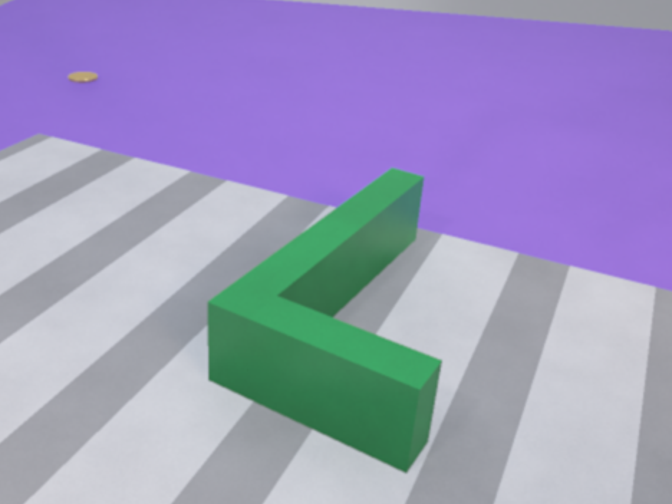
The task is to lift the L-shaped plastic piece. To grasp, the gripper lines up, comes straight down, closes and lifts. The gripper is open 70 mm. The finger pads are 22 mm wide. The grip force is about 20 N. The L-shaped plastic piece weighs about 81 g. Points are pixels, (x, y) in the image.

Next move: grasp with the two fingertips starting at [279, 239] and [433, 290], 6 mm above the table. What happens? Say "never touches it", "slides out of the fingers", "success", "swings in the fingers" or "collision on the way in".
success
